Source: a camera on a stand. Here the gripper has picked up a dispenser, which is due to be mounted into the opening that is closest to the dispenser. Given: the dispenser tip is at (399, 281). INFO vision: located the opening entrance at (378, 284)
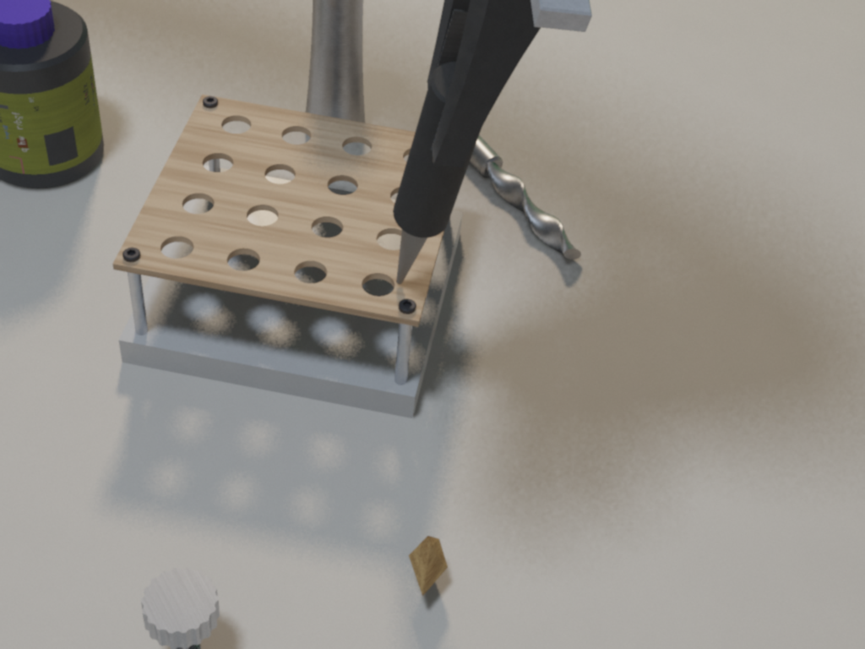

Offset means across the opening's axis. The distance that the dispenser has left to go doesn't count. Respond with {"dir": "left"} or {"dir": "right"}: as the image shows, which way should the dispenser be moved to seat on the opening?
{"dir": "left"}

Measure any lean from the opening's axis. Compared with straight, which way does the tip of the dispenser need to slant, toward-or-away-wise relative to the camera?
Toward the camera

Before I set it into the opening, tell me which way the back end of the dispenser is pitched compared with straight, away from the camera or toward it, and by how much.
Toward the camera by 11°

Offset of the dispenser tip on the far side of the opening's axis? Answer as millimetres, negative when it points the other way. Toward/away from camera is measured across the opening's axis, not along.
0.6

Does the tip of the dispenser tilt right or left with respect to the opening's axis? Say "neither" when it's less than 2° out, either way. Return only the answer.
left
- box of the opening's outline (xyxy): [361, 273, 394, 296]
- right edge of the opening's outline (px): (394, 285)
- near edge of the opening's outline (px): (377, 296)
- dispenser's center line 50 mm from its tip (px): (425, 200)
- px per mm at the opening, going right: 2.7
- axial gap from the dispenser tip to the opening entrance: 1.7 mm
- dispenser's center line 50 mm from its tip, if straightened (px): (407, 179)
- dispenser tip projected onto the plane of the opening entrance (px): (399, 284)
